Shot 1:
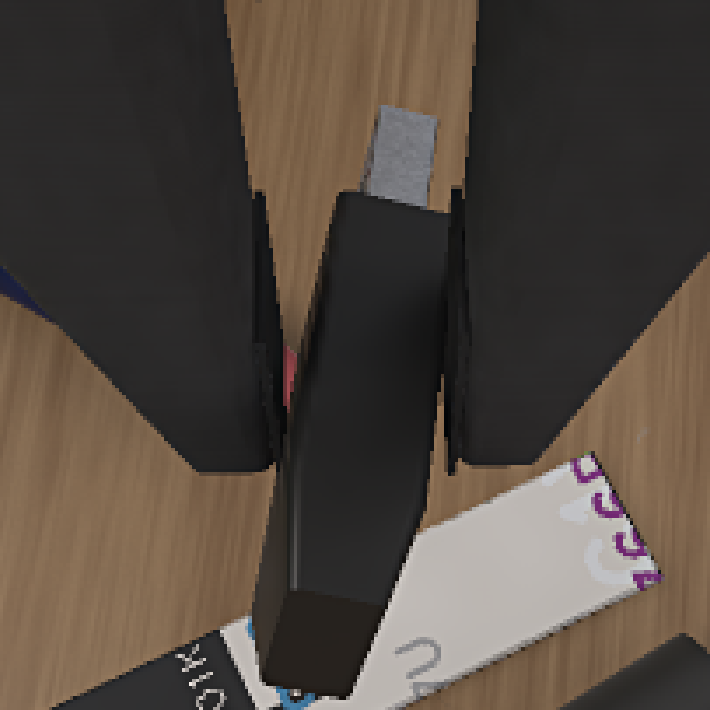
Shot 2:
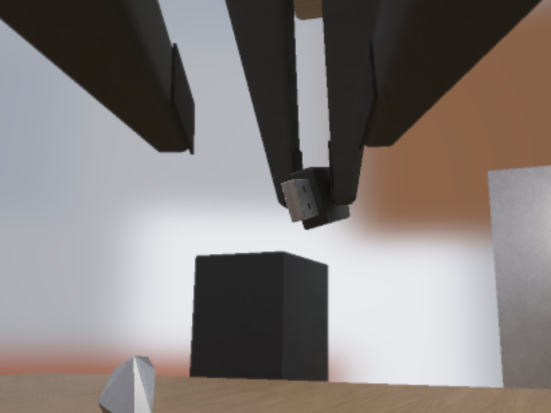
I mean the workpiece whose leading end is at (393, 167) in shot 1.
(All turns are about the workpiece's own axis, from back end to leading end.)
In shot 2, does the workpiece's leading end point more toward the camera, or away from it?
Toward

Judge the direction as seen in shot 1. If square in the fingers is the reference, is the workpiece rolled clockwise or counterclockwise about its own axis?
Clockwise

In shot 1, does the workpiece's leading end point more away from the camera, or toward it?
Away

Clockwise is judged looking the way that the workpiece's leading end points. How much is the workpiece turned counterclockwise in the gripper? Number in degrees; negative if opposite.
-11.9

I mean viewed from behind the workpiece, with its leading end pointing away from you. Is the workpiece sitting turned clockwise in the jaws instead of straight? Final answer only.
Yes
